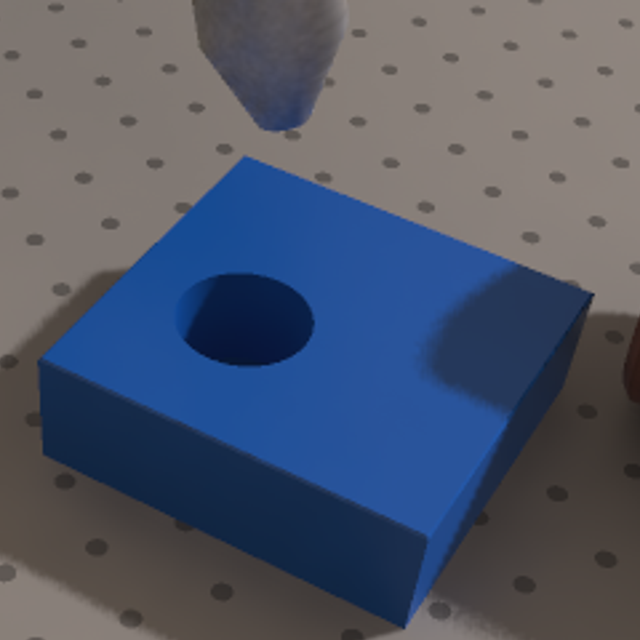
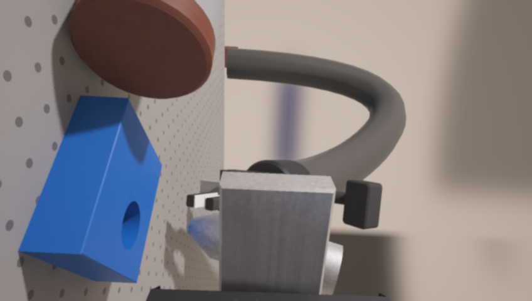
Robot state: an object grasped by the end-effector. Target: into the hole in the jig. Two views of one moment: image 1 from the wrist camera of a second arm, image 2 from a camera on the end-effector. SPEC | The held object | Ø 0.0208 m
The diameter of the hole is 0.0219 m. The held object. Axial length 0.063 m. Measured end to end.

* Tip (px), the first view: (283, 119)
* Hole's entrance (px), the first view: (244, 318)
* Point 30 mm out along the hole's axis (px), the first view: (260, 150)
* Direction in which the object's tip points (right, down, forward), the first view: [0.15, 0.74, 0.66]
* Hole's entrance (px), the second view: (131, 225)
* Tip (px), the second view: (191, 225)
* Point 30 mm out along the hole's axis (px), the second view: (197, 228)
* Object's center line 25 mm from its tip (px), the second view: (246, 242)
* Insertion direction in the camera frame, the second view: [-1.00, -0.05, -0.01]
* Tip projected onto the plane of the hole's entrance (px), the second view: (123, 221)
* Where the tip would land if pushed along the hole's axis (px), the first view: (266, 282)
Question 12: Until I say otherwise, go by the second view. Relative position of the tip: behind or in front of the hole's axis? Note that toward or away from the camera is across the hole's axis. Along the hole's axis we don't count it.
In front
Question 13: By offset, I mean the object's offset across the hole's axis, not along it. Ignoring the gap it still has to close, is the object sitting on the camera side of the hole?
Yes
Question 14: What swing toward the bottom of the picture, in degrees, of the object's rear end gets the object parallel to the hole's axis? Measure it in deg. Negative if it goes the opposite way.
-14
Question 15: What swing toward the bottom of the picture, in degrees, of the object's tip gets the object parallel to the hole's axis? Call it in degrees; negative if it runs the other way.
+14
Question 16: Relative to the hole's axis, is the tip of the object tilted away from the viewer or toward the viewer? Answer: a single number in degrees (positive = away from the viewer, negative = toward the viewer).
+8
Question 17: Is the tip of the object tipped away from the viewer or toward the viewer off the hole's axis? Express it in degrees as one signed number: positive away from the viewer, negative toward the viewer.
+8
